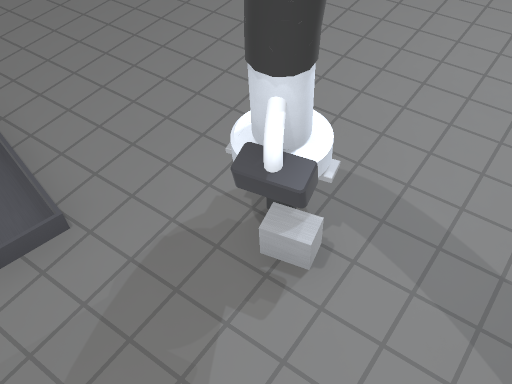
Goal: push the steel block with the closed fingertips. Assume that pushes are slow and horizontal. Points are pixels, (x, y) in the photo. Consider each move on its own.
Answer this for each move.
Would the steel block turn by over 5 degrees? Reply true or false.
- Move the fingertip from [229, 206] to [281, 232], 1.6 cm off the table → false
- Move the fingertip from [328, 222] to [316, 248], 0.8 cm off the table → true
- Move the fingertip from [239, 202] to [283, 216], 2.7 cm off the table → true
